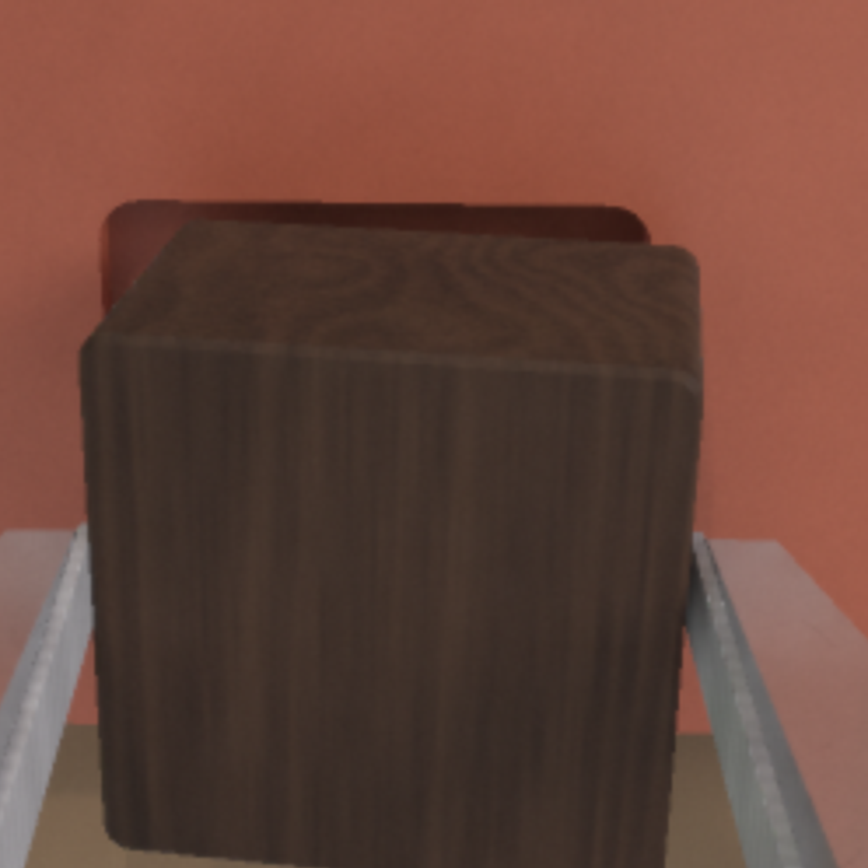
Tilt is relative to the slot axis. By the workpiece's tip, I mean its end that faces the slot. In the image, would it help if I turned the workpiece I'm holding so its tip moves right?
No
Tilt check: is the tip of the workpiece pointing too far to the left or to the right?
right
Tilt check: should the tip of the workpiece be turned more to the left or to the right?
left
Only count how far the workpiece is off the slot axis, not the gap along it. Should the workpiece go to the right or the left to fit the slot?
It should go to the left.
